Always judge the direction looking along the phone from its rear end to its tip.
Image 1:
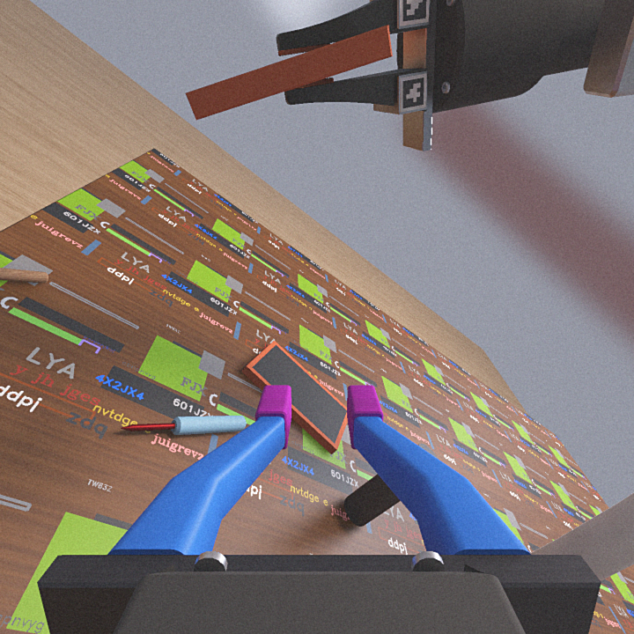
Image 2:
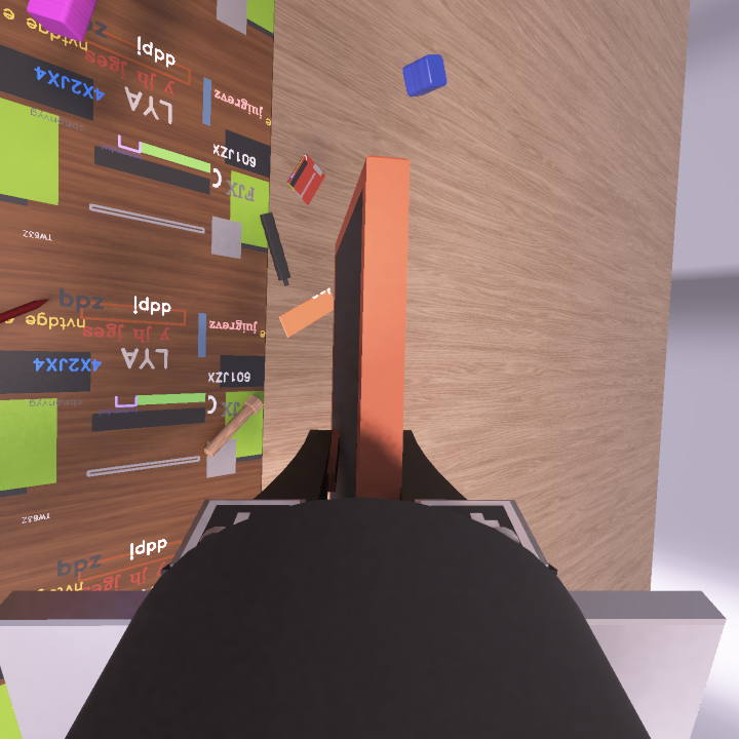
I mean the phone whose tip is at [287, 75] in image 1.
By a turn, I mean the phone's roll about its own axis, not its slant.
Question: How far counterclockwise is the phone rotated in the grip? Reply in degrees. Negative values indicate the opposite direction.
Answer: -8.1
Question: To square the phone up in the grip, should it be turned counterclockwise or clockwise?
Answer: counterclockwise
